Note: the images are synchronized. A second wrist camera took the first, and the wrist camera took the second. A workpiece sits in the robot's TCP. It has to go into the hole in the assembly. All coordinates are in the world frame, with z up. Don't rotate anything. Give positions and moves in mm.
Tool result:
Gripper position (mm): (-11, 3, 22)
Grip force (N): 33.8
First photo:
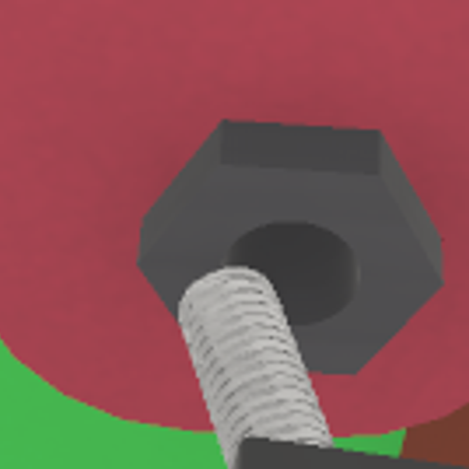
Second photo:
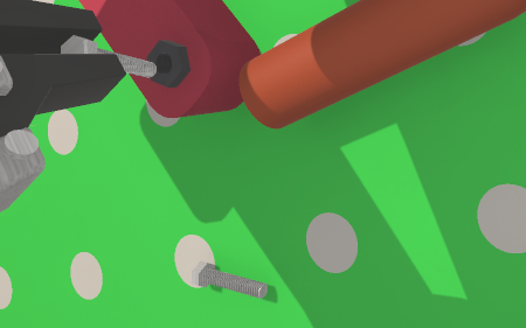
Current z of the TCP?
22 mm
